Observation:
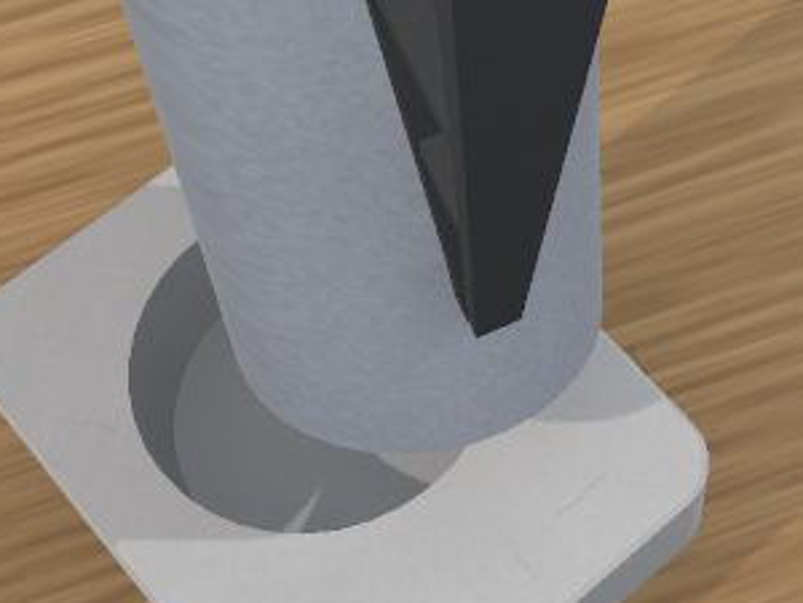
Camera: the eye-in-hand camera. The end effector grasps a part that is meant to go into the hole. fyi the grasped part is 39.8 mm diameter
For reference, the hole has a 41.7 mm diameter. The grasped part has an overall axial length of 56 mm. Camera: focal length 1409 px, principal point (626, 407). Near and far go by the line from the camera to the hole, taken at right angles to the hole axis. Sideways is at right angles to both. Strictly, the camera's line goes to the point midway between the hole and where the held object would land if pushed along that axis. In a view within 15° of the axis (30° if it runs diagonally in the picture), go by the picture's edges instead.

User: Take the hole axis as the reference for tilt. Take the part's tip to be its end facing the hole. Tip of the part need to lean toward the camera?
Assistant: No
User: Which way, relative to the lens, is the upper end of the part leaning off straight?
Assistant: Away from the lens
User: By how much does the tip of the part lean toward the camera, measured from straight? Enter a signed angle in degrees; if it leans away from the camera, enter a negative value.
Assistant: 17°
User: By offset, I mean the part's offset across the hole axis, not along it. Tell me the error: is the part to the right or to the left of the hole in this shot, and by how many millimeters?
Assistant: To the right, 12.6 millimeters
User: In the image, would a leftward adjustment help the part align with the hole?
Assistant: Yes
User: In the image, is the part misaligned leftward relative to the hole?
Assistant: No
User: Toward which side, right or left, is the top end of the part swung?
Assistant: right
